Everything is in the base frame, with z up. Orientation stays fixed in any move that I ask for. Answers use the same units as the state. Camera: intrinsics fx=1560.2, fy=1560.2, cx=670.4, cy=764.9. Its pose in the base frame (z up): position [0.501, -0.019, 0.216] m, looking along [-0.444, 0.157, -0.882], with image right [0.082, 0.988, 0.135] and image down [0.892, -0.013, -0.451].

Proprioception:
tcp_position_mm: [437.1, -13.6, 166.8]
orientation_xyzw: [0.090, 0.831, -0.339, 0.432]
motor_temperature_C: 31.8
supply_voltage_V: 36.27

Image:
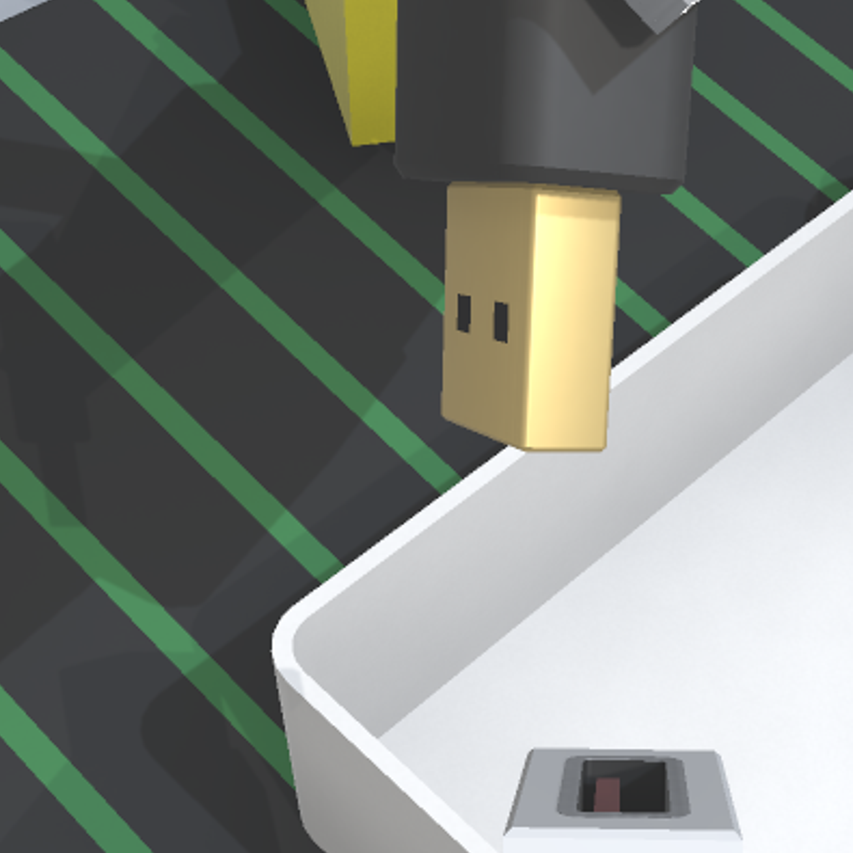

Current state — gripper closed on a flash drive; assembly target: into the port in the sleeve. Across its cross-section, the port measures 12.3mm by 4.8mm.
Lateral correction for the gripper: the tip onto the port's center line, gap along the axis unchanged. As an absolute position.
[436.9, -7.9, 166.6]

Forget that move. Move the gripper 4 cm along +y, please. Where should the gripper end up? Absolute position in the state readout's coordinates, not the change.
[437.1, 26.4, 166.8]
